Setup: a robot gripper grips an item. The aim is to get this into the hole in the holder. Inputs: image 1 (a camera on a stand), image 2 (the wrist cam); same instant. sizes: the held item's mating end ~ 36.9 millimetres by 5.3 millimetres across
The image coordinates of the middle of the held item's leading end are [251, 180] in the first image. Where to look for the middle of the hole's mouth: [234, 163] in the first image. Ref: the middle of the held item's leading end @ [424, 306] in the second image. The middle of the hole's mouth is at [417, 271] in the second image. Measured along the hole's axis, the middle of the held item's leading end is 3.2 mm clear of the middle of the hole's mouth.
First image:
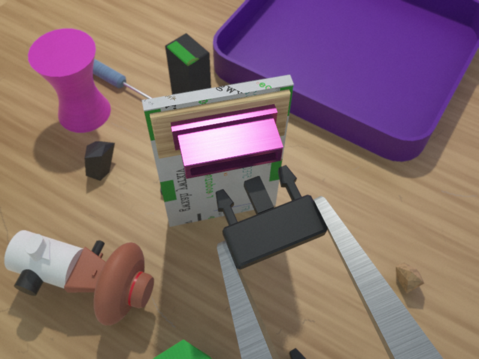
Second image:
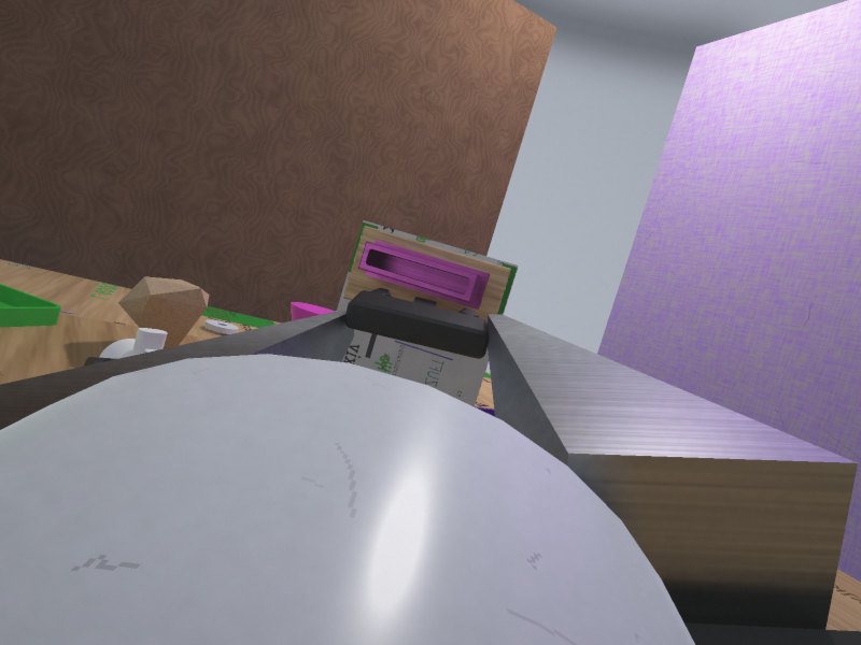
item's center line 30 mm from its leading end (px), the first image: [279, 242]
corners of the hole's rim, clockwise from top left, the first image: [190, 168], [278, 151], [277, 159], [190, 175]
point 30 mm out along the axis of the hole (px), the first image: [251, 226]
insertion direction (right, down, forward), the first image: [-0.23, -0.83, 0.51]
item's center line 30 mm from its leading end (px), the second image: [417, 327]
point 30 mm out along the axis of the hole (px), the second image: [396, 264]
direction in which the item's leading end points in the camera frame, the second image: [0.05, -0.21, 0.98]
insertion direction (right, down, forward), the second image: [0.17, -0.01, 0.99]
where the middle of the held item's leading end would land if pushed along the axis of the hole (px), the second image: [426, 306]
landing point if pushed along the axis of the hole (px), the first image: [249, 174]

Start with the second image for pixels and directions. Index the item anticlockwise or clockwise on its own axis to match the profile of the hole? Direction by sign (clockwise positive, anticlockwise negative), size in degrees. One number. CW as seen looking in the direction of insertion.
3

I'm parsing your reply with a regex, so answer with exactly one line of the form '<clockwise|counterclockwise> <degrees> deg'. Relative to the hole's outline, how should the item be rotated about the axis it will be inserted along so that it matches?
clockwise 3 deg

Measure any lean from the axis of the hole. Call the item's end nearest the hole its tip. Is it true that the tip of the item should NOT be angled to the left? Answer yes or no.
yes

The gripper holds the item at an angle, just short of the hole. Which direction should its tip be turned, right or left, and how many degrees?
Right, 7 degrees

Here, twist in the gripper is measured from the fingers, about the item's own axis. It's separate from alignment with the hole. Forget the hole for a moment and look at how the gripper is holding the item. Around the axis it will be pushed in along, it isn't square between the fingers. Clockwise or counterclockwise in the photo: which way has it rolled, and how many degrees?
clockwise, 12 degrees

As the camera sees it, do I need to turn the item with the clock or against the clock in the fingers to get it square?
against

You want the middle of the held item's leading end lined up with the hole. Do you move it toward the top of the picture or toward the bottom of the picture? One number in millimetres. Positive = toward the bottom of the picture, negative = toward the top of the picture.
-12

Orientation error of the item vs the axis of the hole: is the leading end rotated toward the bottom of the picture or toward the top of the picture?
up
